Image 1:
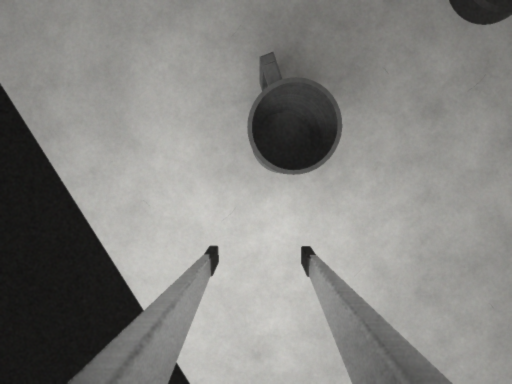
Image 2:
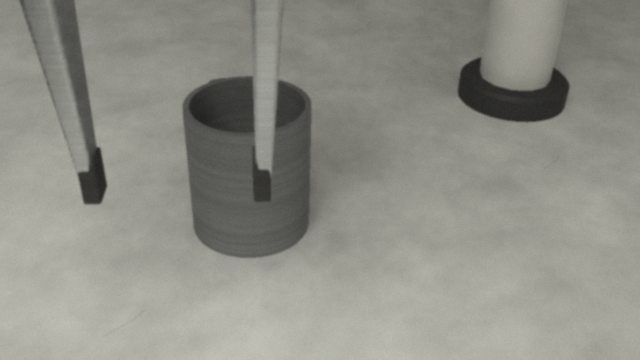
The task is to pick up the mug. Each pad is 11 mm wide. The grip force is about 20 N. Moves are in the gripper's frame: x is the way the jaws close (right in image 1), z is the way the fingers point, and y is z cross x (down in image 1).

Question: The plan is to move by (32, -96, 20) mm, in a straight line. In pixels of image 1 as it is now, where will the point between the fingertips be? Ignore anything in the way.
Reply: (298, 133)

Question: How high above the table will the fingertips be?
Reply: 70 mm

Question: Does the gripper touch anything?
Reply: Yes
